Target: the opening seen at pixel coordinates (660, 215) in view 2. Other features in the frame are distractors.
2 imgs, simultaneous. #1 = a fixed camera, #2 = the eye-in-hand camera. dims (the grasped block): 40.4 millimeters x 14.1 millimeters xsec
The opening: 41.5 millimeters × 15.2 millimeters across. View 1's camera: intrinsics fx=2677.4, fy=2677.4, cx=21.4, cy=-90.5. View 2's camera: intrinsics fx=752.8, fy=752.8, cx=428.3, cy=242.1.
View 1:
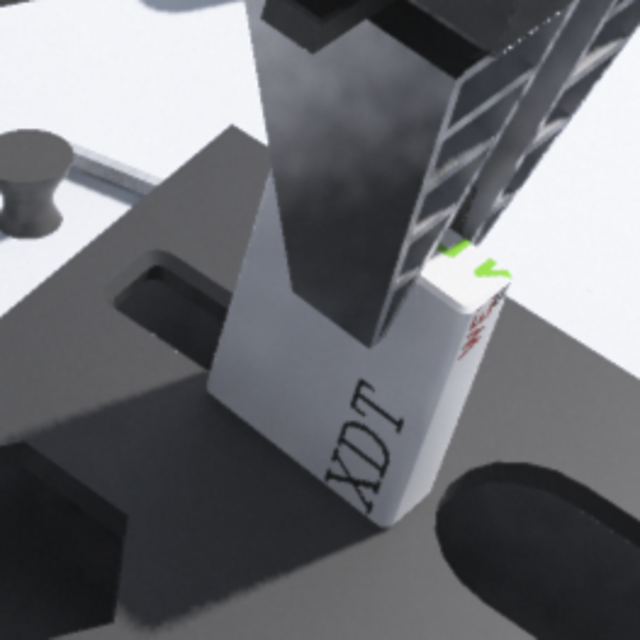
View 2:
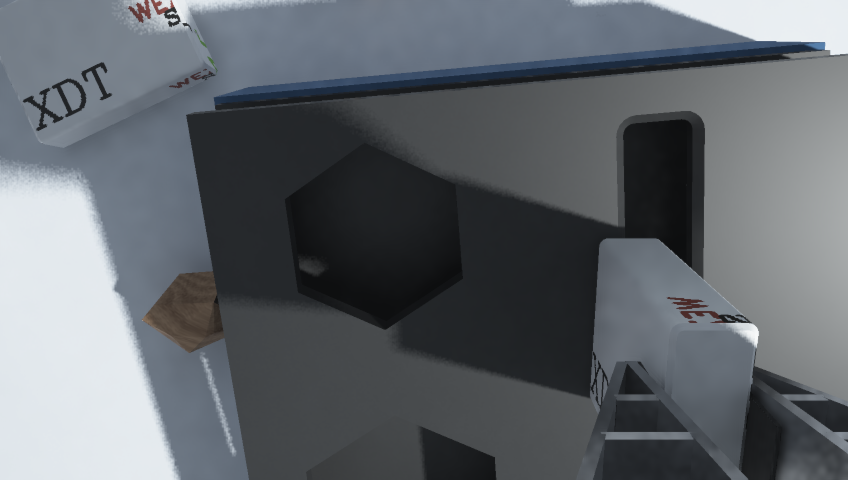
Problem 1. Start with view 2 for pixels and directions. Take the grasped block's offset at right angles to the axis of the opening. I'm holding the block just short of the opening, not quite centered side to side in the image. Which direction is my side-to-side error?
Leftward.

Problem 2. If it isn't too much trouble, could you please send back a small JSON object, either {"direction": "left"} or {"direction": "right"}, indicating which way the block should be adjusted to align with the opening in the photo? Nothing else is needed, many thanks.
{"direction": "right"}

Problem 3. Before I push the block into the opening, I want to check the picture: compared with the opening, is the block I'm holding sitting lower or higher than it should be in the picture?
lower

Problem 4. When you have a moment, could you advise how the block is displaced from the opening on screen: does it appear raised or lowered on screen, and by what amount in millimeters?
Lowered, 25.3 mm

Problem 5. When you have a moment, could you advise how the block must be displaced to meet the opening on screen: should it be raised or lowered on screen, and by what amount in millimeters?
Raised, 25.3 mm

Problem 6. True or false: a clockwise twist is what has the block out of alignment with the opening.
True
